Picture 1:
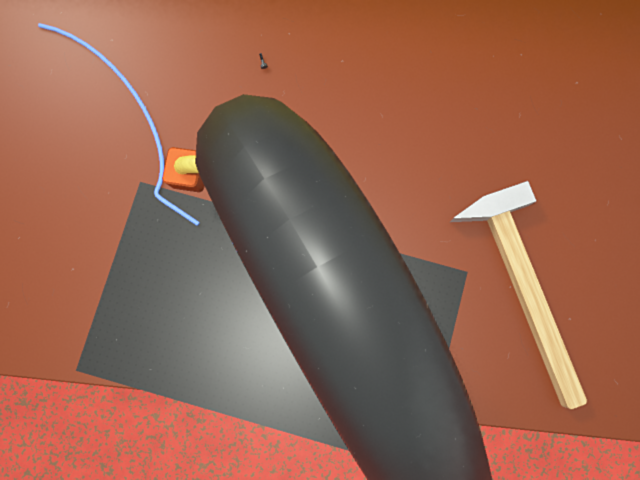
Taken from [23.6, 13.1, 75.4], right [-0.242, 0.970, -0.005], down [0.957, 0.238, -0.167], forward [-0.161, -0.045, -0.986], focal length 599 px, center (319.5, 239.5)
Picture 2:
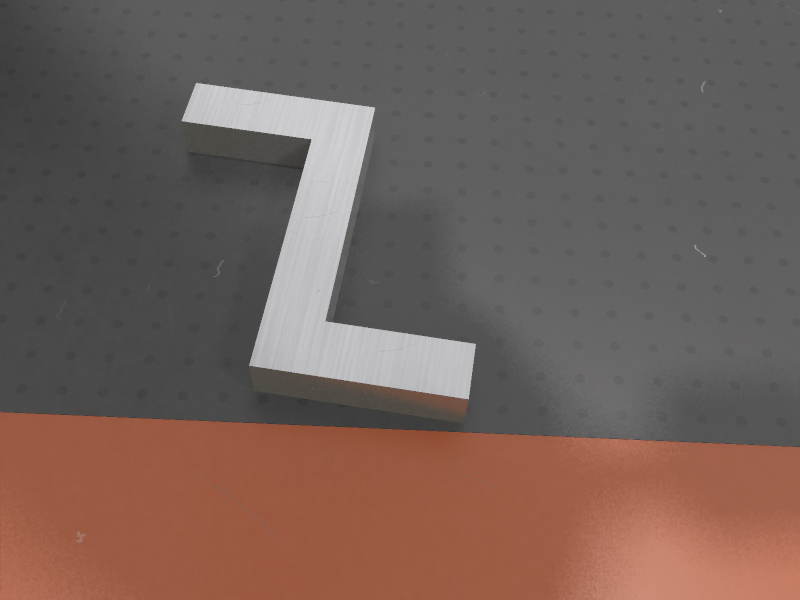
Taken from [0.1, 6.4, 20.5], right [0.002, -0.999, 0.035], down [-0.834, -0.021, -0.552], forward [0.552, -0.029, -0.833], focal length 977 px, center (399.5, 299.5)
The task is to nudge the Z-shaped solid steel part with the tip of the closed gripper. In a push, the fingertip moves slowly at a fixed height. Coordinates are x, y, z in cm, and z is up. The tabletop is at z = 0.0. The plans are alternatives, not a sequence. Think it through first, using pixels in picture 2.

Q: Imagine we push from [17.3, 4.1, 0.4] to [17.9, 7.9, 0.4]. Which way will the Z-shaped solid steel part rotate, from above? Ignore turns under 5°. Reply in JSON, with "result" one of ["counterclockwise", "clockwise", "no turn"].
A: Center of mass: [318, 239]
Path: [461, 181] to [319, 161]
Looking along the push, its line passes 2.7 cm right of the center of mass.
Pushing on the right turns it counterclockwise.
Answer: {"result": "counterclockwise"}

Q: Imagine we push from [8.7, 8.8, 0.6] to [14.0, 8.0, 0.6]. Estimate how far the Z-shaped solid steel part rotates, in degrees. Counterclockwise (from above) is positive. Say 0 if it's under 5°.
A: Center of mass: [318, 239]
Path: [258, 470] to [308, 273]
The line of the push goes through the center of mass.
That leaves almost no lever to turn it.
Answer: 0
